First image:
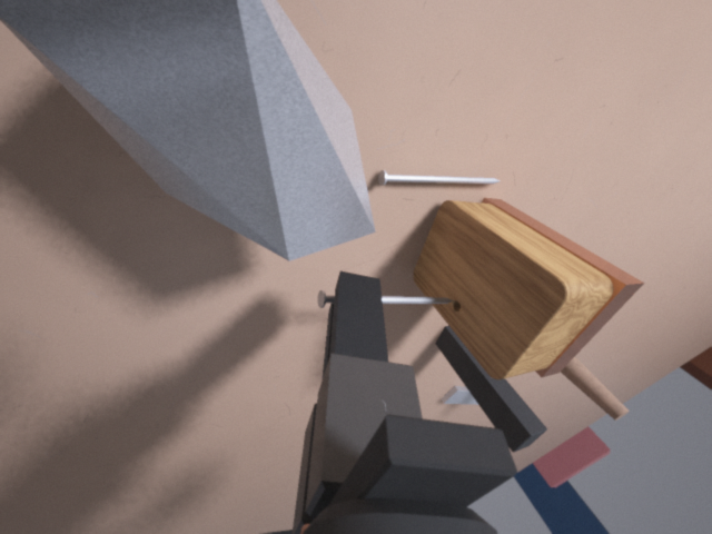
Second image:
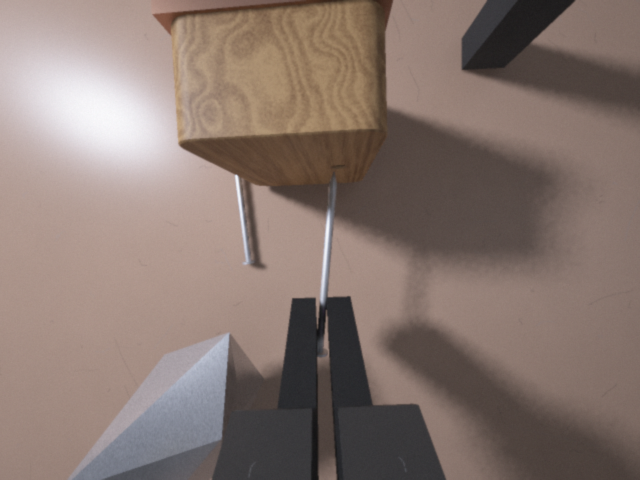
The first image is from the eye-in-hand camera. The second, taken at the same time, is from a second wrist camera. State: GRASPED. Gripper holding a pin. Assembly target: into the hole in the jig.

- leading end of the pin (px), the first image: (452, 300)
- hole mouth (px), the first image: (455, 306)
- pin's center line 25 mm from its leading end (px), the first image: (418, 300)
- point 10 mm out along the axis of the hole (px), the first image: (441, 308)
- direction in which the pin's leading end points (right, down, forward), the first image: [0.87, 0.06, 0.48]
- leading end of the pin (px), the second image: (334, 171)
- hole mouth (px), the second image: (339, 166)
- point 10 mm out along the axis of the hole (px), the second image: (339, 191)
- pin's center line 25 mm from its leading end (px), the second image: (329, 230)
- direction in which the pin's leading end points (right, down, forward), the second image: [0.08, -1.00, -0.05]
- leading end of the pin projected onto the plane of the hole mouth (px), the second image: (333, 168)
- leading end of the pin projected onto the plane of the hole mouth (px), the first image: (454, 300)
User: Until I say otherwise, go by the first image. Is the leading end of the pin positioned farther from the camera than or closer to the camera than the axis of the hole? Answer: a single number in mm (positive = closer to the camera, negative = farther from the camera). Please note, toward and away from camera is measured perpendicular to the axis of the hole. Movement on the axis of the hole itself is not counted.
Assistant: -0.2
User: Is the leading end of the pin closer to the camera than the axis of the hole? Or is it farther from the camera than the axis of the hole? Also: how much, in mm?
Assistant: 0.2 mm farther
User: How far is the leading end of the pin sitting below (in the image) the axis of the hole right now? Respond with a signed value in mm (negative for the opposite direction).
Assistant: -3.4
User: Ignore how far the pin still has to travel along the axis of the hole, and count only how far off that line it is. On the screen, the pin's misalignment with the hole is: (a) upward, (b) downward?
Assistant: (a) upward
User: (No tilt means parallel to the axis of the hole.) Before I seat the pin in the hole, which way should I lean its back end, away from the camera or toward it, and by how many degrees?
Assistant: Away from the camera, by 5 degrees.
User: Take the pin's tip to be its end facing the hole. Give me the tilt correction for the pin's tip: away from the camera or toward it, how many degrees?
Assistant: Toward the camera, 5°
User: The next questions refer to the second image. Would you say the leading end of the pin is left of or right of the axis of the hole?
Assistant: left
